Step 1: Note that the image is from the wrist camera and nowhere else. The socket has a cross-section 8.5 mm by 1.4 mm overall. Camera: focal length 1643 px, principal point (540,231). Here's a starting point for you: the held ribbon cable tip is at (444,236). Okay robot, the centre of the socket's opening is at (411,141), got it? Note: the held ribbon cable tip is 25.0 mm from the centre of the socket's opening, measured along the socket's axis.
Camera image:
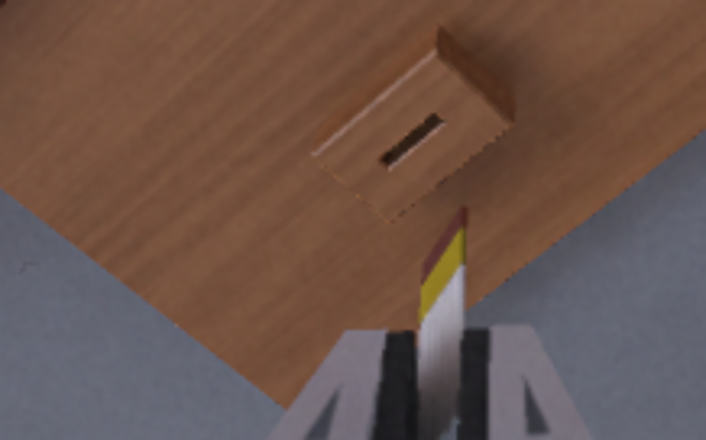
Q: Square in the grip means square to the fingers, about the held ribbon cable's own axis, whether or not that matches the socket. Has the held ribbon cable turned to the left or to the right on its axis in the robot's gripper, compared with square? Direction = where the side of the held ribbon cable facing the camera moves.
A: Right

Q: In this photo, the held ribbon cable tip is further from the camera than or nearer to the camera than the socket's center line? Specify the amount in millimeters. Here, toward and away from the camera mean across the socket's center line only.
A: 5 mm nearer

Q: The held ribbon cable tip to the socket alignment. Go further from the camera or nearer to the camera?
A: Further

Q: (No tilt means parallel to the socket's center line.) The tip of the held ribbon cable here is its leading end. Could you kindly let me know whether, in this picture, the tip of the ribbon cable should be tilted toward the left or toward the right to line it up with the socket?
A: The tip should be tilted toward the right.

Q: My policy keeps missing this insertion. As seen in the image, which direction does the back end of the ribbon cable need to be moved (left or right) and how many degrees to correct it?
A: Left, 2 degrees

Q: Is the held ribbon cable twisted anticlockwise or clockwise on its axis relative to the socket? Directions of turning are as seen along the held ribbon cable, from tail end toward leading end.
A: Anticlockwise

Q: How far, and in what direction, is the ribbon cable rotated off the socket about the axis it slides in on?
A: 16 degrees counterclockwise

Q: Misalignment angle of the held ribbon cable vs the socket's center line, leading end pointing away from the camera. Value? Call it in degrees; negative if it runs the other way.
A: +1
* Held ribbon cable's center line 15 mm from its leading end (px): (441,327)
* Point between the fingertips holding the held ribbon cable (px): (441,380)
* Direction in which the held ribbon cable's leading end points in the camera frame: [-0.03, -0.54, 0.84]
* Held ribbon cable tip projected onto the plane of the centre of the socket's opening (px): (459,108)
